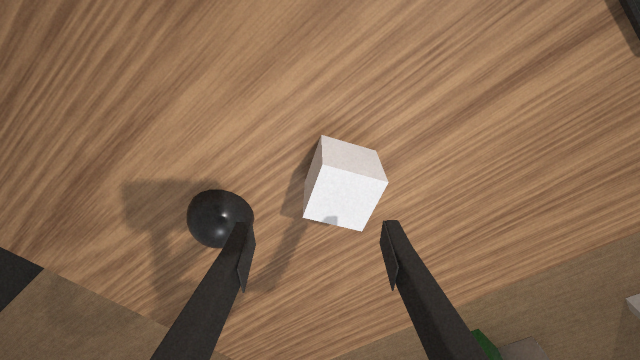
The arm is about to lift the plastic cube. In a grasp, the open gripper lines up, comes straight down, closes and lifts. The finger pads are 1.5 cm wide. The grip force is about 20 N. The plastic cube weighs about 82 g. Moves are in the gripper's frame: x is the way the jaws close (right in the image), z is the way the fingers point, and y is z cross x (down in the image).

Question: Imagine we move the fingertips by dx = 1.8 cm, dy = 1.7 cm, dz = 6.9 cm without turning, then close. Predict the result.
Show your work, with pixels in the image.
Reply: Open fingertips: [298, 184] and [384, 183]
Their height above the table: 2.5 cm
Way in: clear.
The fingers overlap it by 2.0 cm from their tips.
Width at the pads: 5.1 cm
Once gripped, the pads press on it about 15° from head-on.
Weight: about 82 g
Center of mass: [341, 182], 0.1 cm horizontally from the middle of where it's gripped
The pads can hold that.
Answer: It's held firmly, and lifts cleanly.
